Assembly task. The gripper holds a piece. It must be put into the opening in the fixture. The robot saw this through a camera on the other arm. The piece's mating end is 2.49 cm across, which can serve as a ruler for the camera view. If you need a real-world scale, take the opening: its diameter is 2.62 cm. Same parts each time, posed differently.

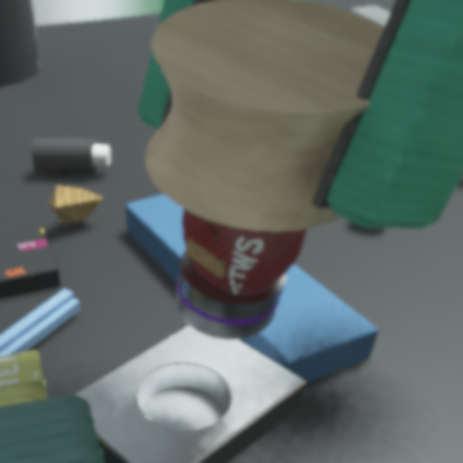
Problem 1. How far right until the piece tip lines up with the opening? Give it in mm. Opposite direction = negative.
-9
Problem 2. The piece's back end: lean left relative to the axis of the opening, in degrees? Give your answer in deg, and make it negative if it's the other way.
-5
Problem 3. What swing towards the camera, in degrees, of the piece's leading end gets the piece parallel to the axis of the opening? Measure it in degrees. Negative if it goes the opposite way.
8
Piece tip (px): (225, 305)
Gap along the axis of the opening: 28 mm

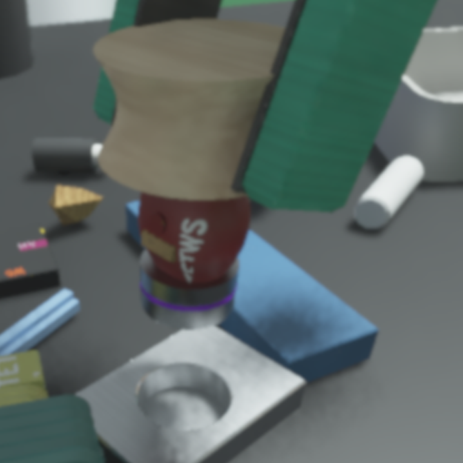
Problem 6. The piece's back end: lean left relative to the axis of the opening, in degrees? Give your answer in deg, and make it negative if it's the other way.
-2
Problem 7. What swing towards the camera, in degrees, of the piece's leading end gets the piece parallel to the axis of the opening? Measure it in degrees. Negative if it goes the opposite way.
0
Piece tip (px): (186, 302)
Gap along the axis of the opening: 24 mm

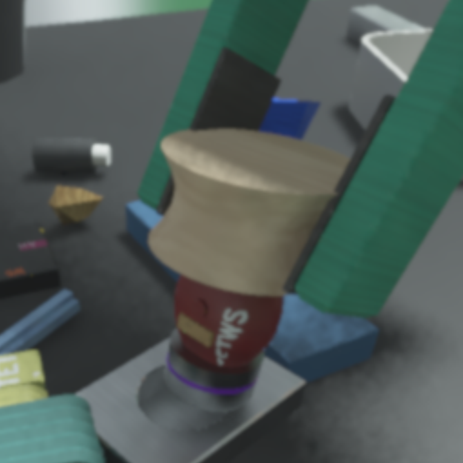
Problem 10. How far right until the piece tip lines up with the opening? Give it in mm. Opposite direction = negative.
-6
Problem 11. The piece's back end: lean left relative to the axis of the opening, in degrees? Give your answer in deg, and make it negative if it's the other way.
-8
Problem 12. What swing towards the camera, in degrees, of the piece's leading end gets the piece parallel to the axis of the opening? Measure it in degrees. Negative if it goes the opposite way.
-7
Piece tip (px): (208, 383)
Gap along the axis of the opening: 4 mm

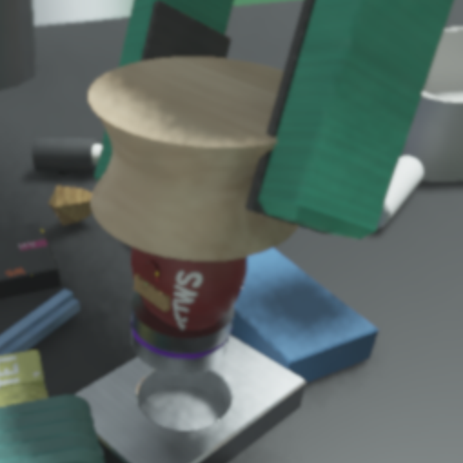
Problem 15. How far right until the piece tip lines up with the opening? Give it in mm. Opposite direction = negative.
2
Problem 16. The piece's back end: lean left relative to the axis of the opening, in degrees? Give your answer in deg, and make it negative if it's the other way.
-4
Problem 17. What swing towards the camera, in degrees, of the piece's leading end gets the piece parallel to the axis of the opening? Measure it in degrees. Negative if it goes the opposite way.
2
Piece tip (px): (178, 343)
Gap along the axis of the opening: 19 mm

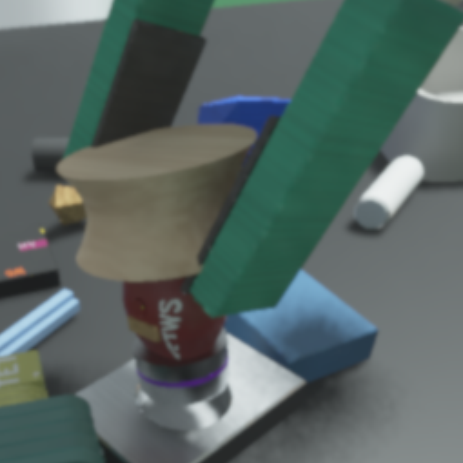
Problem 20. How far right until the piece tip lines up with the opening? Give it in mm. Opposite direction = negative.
0
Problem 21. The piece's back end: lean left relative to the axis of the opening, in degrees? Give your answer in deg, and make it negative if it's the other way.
8
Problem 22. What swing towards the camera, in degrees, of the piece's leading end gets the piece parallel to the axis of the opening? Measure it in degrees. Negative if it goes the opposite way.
-10
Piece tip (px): (184, 380)
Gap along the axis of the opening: 5 mm

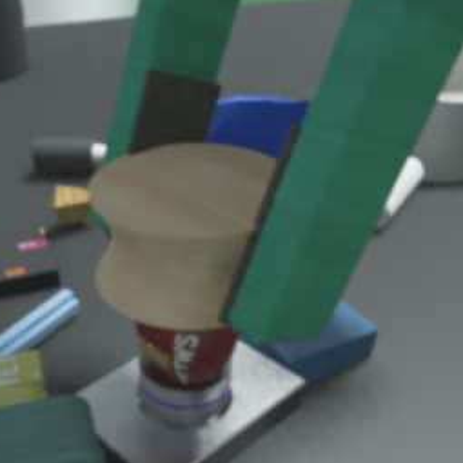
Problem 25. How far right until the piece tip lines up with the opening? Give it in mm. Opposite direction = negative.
0
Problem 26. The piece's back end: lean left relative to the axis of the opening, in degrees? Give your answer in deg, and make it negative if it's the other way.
0
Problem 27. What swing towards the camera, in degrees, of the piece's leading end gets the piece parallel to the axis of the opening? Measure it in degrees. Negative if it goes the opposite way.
0
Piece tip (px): (183, 393)
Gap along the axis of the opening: 0 mm

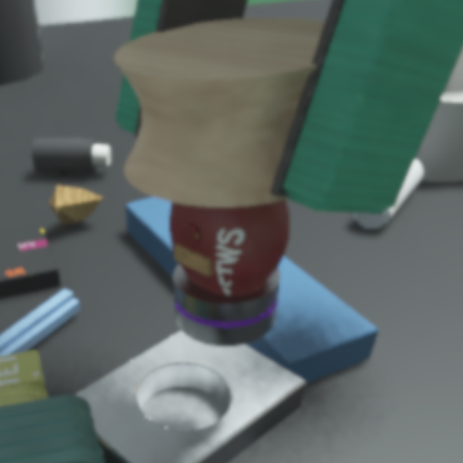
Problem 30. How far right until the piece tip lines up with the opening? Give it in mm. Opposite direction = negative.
-9
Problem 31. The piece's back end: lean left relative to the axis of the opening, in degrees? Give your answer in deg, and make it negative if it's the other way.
3
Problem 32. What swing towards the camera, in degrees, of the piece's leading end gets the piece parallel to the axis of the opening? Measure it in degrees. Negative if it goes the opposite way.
-2
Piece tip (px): (225, 317)
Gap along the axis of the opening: 26 mm

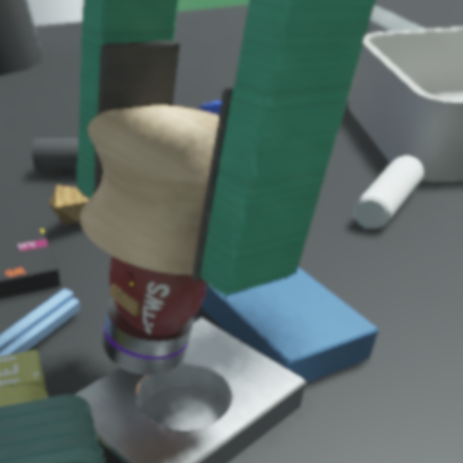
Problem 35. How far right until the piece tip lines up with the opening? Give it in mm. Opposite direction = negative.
12
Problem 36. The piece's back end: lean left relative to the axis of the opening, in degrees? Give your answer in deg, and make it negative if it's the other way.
-10
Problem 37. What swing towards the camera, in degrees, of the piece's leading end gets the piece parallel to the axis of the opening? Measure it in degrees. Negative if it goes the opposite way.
-1
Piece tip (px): (143, 347)
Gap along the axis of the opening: 4 mm
